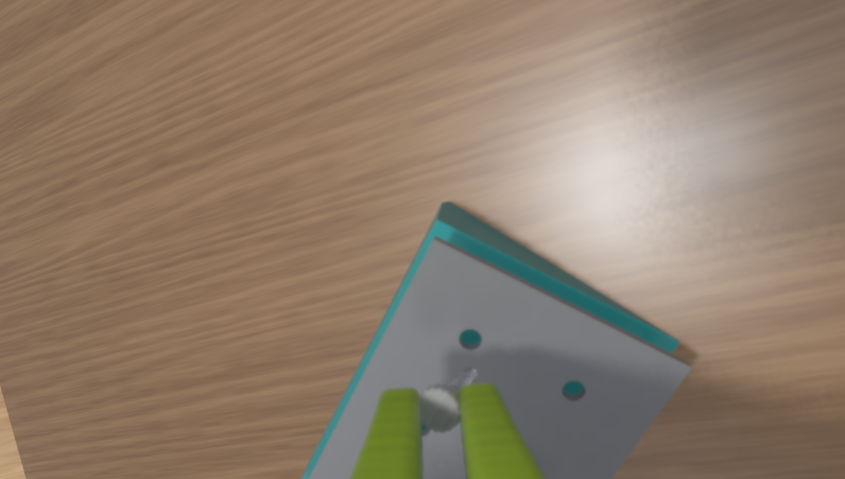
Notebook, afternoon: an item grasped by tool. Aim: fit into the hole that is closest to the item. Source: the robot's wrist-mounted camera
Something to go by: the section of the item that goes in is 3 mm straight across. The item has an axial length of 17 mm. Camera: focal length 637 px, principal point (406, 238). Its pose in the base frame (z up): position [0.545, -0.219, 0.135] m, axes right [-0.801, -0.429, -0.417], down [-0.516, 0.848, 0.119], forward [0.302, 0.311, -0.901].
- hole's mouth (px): (470, 339)
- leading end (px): (469, 375)
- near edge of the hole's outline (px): (471, 329)
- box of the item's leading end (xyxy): [462, 367, 477, 383]
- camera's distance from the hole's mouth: 12.3 cm
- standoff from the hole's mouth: 7.7 mm
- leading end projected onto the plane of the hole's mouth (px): (471, 355)
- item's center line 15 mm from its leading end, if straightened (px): (467, 421)
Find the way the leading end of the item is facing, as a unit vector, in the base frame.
[0.03, 0.01, -1.00]
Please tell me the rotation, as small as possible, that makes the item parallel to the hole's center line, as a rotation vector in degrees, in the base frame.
[-1, -18, 0]
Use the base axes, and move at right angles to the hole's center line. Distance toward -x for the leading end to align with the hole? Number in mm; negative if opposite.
-1.5
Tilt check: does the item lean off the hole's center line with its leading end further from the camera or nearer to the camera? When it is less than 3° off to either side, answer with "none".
further
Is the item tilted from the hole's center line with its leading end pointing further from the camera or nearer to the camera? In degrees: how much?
further, 8.1°
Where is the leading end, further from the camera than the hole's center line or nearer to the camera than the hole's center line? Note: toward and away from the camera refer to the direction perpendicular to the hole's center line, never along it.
further
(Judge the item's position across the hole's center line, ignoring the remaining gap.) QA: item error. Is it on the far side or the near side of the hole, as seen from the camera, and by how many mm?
Far side, 3.3 mm
